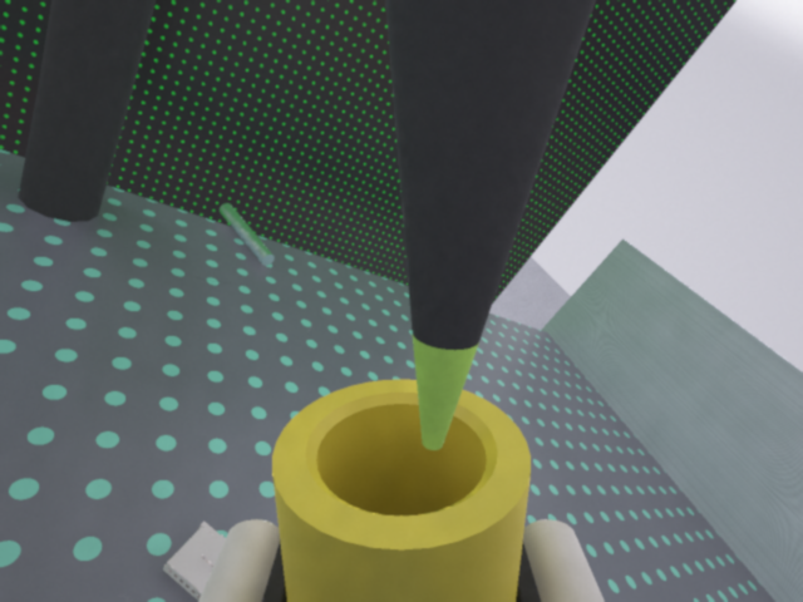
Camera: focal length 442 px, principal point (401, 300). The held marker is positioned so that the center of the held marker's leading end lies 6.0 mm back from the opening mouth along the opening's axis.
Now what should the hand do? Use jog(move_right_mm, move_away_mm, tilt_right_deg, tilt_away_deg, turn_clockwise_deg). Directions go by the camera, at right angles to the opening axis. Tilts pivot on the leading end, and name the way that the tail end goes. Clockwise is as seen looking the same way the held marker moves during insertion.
jog(-2.8, 8.0, -5, 0, 0)

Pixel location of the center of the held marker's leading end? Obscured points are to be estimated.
(432, 443)

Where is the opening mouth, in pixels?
(401, 441)

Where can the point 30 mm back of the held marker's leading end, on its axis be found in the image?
(484, 20)

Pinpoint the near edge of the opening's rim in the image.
(397, 506)

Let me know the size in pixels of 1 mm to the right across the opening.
9.7

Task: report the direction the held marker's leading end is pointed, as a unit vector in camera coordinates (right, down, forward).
[-0.08, 0.94, 0.33]

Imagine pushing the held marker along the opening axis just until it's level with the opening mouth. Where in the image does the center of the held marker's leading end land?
(430, 501)
